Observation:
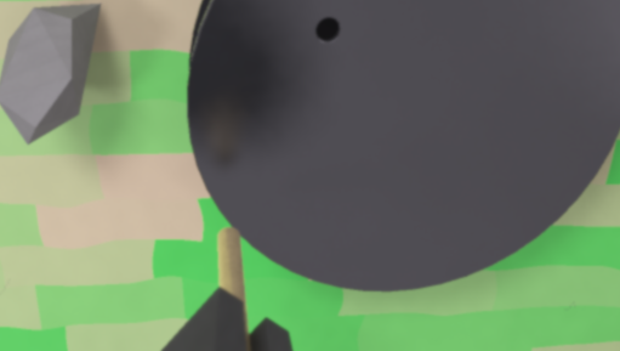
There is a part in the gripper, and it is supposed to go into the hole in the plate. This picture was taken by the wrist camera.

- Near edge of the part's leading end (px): (226, 227)
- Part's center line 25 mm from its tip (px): (232, 287)
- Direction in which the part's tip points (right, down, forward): [0.02, -0.51, 0.86]
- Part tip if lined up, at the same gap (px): (343, 58)
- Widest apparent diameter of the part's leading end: 23 px
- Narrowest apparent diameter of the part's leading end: 20 px
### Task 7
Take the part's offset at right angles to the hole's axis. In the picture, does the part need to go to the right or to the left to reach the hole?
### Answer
It needs to go to the right.
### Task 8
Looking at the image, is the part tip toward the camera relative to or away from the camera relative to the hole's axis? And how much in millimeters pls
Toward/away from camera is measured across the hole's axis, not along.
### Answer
Away, 38.4 mm
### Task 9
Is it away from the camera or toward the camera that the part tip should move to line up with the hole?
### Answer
Toward
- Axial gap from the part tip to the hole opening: 26.2 mm
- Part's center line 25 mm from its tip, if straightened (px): (231, 288)
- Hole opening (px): (328, 30)
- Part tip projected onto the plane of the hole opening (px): (226, 194)
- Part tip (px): (229, 237)
